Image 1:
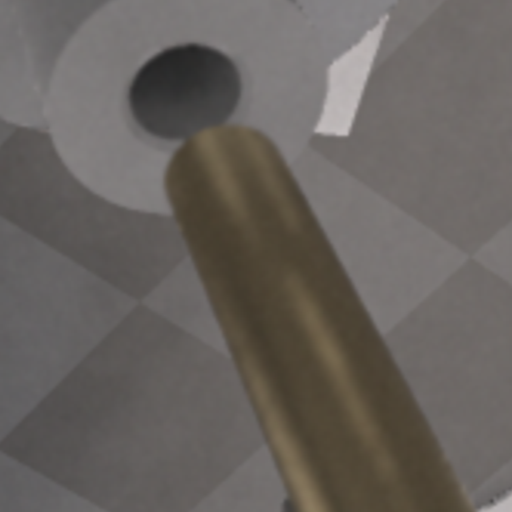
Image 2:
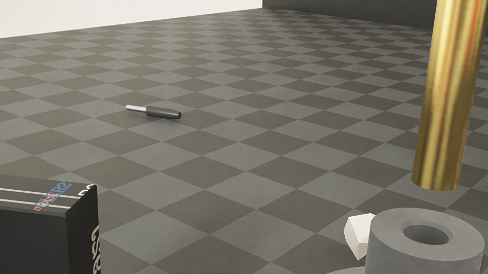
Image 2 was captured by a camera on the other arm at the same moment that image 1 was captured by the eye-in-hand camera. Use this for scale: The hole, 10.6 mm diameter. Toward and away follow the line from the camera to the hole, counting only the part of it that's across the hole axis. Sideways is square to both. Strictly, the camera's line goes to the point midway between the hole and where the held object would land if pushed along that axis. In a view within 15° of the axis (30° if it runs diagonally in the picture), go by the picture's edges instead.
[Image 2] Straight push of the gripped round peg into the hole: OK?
Yes. It's lined up and straight, so guide it straight in.

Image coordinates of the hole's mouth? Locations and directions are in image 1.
(187, 97)

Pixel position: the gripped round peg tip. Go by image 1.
(223, 176)

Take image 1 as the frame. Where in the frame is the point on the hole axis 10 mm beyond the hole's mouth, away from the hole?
(214, 156)

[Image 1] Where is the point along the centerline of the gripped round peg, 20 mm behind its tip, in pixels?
(294, 325)

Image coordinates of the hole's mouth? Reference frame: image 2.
(426, 232)

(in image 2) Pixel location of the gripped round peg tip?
(434, 181)

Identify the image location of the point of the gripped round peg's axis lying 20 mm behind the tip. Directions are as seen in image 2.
(447, 98)

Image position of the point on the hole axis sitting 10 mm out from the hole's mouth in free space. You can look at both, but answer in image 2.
(432, 193)

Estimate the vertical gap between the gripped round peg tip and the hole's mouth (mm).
13.1

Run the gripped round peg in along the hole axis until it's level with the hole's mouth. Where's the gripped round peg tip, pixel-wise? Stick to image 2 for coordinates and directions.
(426, 232)

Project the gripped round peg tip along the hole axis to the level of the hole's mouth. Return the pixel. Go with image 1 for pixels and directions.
(187, 98)

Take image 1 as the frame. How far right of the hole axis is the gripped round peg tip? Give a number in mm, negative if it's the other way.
0.0

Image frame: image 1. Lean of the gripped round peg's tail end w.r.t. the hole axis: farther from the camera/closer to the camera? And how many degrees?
0°
